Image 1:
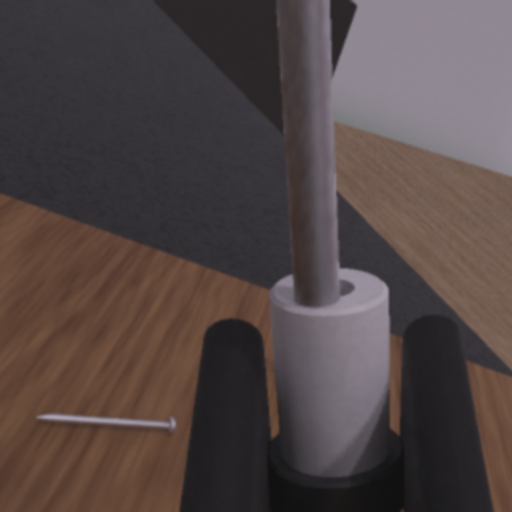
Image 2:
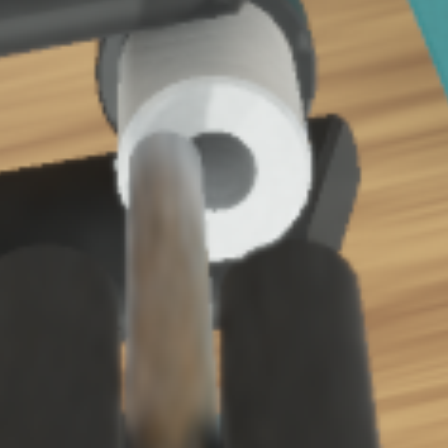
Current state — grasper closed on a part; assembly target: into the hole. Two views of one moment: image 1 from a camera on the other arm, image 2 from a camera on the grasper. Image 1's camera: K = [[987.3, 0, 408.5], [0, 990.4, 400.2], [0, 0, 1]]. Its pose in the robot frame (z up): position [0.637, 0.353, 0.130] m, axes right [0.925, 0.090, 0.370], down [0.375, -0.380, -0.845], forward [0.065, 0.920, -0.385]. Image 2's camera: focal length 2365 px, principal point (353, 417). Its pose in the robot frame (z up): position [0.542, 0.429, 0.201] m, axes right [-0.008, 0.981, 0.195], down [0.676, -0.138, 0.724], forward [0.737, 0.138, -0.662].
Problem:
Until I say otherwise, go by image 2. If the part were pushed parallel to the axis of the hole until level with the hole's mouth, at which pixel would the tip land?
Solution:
(165, 165)
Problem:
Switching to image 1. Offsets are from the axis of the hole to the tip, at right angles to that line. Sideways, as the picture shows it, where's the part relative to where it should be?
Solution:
Too far left
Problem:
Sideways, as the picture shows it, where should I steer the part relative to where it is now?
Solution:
Further right
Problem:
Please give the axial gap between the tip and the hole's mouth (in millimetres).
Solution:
0.1
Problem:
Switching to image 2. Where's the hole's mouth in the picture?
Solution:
(214, 171)
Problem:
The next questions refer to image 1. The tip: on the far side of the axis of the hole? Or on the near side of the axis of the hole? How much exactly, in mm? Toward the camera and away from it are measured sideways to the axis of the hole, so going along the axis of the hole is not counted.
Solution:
2.6 mm to the near side
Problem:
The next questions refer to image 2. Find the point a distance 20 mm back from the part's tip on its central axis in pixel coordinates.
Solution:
(169, 306)
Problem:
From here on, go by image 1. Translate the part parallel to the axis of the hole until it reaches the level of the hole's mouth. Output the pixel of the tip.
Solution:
(317, 299)
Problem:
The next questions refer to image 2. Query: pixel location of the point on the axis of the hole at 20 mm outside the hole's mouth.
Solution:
(226, 312)
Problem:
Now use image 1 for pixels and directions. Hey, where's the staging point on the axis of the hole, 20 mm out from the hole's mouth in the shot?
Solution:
(319, 65)
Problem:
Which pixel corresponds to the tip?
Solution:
(317, 298)
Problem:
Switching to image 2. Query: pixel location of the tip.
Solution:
(165, 166)
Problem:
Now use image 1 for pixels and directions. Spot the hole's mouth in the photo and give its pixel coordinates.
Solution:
(328, 288)
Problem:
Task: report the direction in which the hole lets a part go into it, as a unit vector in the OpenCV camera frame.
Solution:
[0.00, 0.88, 0.48]
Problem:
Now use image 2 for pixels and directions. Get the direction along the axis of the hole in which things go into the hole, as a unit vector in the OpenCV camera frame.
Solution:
[-0.08, -0.44, 0.89]
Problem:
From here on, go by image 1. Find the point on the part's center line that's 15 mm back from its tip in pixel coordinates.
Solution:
(309, 131)
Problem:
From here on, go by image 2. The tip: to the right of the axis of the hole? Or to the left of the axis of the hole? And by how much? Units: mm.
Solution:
2.8 mm left
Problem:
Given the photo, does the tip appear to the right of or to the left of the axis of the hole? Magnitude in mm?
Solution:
2.8 mm left
